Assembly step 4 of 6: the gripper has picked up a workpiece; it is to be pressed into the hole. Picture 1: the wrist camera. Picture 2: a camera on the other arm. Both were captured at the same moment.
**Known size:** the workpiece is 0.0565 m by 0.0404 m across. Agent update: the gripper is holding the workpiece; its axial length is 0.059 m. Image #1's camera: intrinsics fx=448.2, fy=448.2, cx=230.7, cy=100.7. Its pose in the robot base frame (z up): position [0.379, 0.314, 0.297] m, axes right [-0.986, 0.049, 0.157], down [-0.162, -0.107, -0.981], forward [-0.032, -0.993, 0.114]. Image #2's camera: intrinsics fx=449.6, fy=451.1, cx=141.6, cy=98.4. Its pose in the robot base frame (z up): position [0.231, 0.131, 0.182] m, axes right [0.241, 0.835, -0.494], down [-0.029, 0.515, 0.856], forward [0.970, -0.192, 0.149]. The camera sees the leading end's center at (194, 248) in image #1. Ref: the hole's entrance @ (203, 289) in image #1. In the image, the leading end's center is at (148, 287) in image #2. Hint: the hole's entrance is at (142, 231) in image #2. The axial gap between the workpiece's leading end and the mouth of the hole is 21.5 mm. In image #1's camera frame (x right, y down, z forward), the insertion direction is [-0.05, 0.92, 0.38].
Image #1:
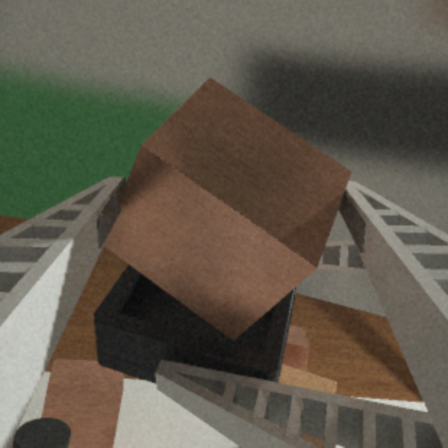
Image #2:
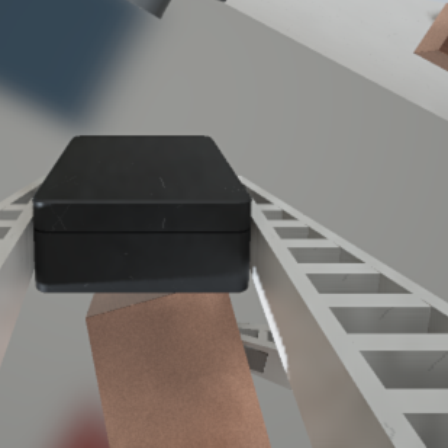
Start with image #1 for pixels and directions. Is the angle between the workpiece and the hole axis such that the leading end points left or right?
Left
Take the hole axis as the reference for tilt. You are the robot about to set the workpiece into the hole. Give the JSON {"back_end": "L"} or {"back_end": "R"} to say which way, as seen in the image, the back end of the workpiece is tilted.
{"back_end": "R"}
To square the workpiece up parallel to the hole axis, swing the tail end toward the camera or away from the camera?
Away
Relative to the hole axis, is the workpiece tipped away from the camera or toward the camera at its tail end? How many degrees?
Toward, 22°
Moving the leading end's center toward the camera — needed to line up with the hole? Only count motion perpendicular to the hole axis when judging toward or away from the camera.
No
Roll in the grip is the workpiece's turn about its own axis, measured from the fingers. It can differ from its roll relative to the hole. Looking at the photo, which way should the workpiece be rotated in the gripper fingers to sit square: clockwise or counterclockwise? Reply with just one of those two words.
counterclockwise
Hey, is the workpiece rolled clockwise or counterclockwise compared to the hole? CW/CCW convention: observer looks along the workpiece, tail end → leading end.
Clockwise
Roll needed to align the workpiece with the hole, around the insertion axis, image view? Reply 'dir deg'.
ccw 7
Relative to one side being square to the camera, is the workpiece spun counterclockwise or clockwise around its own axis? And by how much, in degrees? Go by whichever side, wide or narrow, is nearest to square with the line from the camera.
Counterclockwise, 1°
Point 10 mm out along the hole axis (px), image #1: (204, 270)
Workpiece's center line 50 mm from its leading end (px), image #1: (245, 175)
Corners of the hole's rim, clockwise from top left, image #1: (159, 240), (283, 270), (263, 355), (112, 310)
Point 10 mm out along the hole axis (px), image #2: (142, 260)
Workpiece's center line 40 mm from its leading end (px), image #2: (179, 420)
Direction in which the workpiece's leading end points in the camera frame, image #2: [-0.24, -0.93, 0.27]
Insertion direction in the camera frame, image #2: [0.00, -0.99, -0.14]
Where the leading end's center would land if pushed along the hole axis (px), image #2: (148, 227)
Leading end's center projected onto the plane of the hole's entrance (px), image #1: (193, 291)
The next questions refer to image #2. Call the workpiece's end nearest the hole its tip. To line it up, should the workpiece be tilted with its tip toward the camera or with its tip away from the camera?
Tilt it 24° with its tip toward the camera.
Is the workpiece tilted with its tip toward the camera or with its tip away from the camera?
It's tilted 24° with its tip away from the camera.
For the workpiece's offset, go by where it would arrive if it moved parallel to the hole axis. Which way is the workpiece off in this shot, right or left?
It's off to the right.
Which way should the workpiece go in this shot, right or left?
It should go left.
